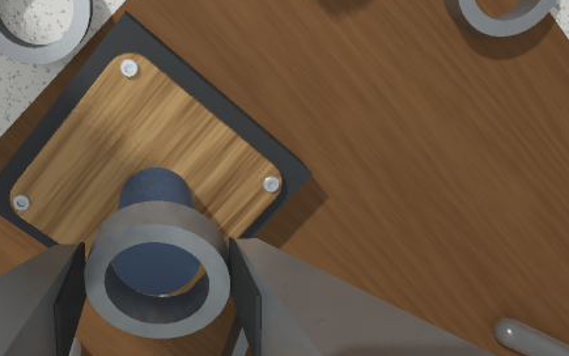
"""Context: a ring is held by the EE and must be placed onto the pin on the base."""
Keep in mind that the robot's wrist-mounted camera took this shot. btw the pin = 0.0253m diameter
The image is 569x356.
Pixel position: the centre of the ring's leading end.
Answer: [160, 258]
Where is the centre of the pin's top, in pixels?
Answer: [156, 255]
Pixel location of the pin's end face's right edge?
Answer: [201, 254]
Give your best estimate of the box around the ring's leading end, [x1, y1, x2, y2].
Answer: [91, 200, 228, 310]
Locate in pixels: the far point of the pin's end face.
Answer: [158, 294]
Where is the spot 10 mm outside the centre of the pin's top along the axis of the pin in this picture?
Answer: [157, 273]
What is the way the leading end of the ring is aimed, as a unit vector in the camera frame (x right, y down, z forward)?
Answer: [0.02, -0.50, 0.87]
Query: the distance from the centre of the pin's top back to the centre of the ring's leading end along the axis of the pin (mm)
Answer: 3.7
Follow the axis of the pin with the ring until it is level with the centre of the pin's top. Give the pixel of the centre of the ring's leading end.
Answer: [159, 252]
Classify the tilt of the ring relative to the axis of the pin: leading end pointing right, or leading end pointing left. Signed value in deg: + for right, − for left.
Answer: 6
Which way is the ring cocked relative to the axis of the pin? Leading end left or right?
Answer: Right
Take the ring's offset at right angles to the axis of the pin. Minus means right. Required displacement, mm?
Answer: 0.9 mm
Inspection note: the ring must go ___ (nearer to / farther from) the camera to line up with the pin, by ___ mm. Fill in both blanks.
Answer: Farther from, 0.9 mm
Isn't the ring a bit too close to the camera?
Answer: Yes
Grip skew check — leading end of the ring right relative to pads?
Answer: Yes
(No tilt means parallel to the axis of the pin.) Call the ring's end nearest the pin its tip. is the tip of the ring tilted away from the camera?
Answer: no
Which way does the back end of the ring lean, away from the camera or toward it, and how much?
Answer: Away from the camera, 10 degrees.
